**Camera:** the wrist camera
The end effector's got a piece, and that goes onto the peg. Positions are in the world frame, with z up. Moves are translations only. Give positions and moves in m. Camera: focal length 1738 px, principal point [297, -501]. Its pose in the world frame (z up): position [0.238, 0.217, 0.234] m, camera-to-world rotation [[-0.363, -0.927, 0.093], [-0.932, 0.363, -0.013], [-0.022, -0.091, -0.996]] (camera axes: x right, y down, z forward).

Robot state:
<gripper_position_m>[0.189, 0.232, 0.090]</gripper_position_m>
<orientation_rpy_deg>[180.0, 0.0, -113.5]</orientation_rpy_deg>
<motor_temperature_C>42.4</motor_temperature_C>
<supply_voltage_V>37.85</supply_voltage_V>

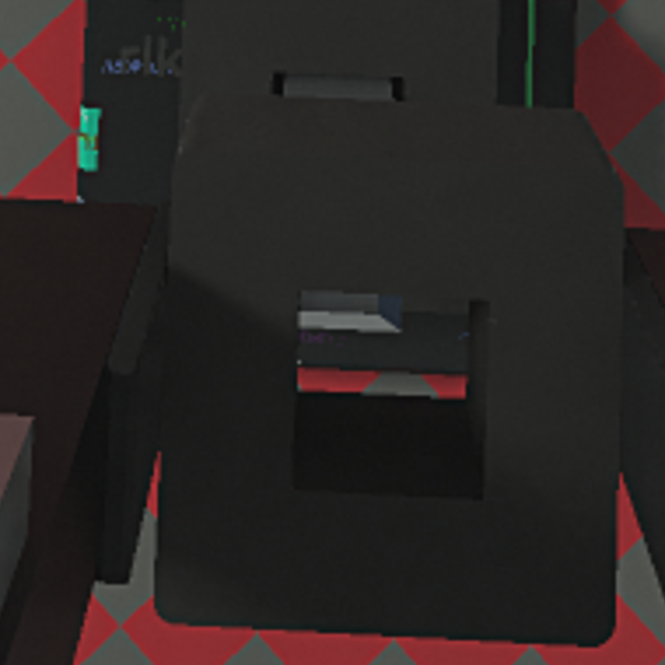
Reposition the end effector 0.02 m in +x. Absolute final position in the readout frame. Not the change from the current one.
[0.209, 0.232, 0.090]

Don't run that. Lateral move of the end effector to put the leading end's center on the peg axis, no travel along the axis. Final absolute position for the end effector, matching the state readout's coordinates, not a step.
[0.193, 0.235, 0.090]
